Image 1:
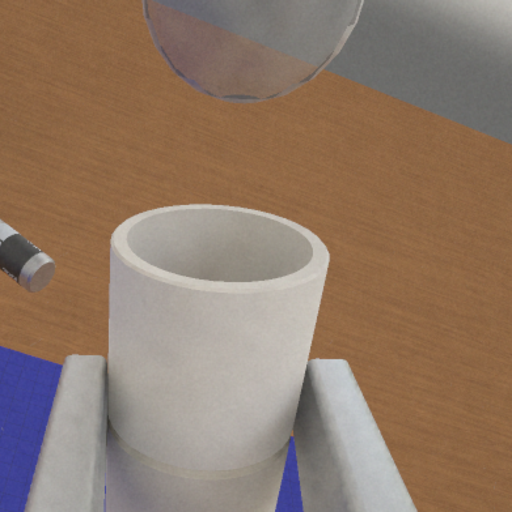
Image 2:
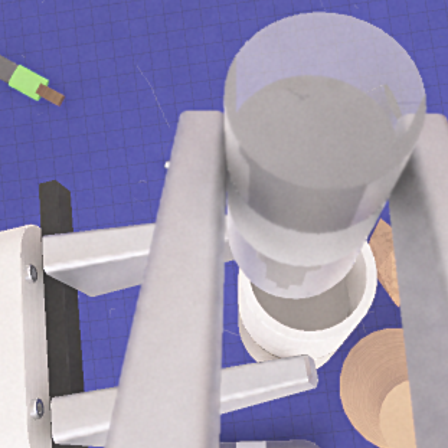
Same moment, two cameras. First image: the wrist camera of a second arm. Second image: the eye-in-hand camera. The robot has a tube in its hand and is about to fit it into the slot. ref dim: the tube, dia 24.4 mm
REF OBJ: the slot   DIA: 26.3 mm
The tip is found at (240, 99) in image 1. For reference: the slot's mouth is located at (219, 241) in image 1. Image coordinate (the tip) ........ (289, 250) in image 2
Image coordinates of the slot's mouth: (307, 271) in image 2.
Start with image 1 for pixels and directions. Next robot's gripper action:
Move the tube 5 mm away from the camera. Then push it straight in.
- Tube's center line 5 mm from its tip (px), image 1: (245, 52)
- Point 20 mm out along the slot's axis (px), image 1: (236, 91)
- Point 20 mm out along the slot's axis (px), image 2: (316, 247)
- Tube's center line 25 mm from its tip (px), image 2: (299, 206)
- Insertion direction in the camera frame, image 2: [0.02, 0.39, 0.92]
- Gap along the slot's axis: 20 mm
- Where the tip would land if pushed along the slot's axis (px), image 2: (284, 274)
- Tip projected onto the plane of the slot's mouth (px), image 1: (221, 256)

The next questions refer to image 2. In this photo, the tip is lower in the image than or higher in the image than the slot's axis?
Lower
